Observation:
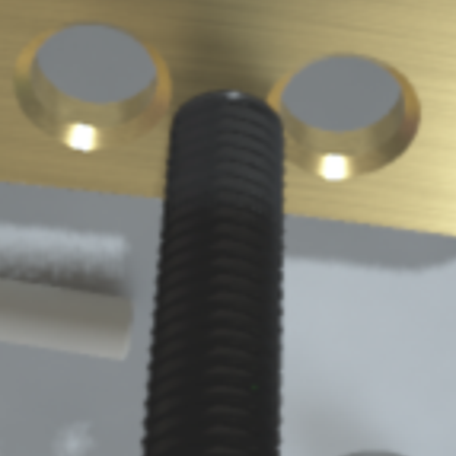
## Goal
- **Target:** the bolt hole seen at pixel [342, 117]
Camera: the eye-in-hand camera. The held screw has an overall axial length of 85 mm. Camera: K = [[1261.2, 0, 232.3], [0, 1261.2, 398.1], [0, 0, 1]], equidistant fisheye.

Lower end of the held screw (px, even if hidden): (227, 128)
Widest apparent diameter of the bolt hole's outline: 127 px
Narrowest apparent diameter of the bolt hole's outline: 100 px
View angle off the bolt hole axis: 37.1°
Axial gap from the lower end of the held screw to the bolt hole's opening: 1.1 mm
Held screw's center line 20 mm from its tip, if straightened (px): (223, 226)
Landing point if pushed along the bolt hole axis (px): (227, 123)

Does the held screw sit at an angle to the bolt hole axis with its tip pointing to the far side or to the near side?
Near side

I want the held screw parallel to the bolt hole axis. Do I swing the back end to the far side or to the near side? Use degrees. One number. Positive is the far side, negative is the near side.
-7.5

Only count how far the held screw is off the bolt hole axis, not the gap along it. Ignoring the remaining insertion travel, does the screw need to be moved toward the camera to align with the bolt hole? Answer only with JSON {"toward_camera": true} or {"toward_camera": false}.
{"toward_camera": true}

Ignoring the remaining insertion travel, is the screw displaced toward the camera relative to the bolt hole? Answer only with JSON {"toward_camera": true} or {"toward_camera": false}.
{"toward_camera": false}
